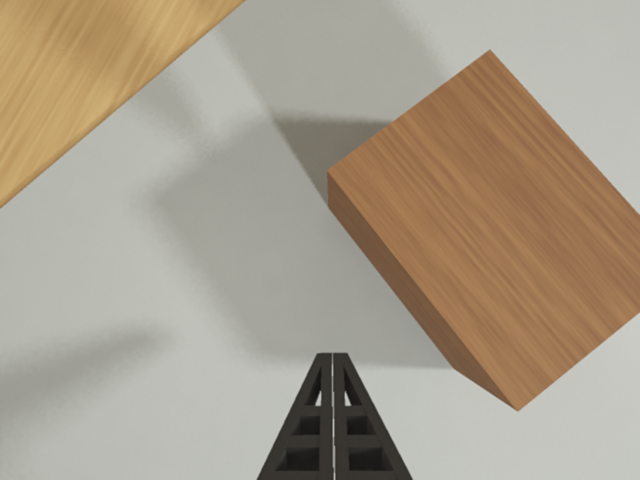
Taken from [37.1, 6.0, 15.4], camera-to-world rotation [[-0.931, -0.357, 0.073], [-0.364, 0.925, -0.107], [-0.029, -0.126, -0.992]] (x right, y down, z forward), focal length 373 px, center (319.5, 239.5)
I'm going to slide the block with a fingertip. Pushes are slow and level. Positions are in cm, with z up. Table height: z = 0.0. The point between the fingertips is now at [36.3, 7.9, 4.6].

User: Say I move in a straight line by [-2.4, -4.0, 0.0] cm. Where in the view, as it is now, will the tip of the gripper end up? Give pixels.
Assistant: [458, 261]

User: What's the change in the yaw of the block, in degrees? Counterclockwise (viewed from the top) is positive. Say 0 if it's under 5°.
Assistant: 0

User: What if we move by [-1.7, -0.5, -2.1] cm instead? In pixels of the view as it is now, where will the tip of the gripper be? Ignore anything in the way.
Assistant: [384, 355]

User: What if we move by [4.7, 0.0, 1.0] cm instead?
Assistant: [164, 301]

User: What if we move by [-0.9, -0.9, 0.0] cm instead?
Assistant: [373, 343]

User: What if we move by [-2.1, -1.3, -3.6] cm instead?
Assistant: [396, 331]
